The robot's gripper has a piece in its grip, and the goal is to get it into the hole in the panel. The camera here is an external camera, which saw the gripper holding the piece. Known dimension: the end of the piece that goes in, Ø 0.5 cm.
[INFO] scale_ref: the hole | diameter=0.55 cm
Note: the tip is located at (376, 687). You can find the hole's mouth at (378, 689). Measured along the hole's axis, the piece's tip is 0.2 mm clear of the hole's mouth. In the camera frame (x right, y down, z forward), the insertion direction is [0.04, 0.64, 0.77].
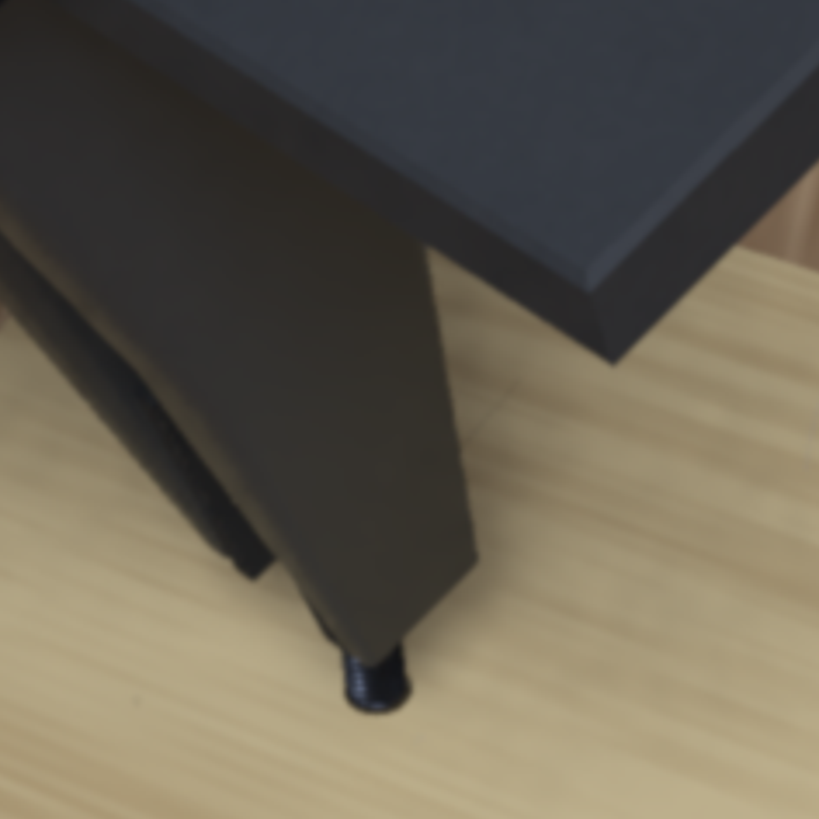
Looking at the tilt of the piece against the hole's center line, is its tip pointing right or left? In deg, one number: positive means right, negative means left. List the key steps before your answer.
Tip at (376, 687)
10 mm back along its center line: (366, 601)
If it were straight, that would be at (366, 600)
The difference has a component of 0.5 px right
At about 13.2 px/mm, that's 0.5 / 13.2 = 0.0 mm
Its rear end leans asin(0.0 / 10) = 0° that way
Final answer: 0
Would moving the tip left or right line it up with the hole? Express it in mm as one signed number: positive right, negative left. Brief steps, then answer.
Tip at (376, 687), hole at (378, 689)
Gap along the axis ≈ 0.2 mm
Pushed straight in, it lands at (376, 689)
Its miss has a component of 1.6 px left
Scale that way ≈ 12.76 px/mm
Offset = 1.6 / 12.76 = 0.1 mm
Final answer: +0.1
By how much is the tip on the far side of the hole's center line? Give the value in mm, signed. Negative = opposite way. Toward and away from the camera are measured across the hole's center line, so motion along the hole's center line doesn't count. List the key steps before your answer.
Tip at (376, 687), hole at (378, 689)
Gap along the axis ≈ 0.2 mm
Pushed straight in, it lands at (376, 689)
Its miss has a component of 0.4 px away from the camera
Scale that way ≈ 9.51 px/mm
Offset = 0.4 / 9.51 = 0.0 mm
Final answer: 0.0
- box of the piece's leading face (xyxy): [346, 664, 406, 711]
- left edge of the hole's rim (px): (343, 693)
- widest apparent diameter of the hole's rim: 69 px
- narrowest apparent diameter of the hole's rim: 52 px
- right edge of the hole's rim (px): (412, 685)
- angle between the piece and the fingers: 15 degrees
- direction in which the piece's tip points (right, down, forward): [0.04, 0.64, 0.77]
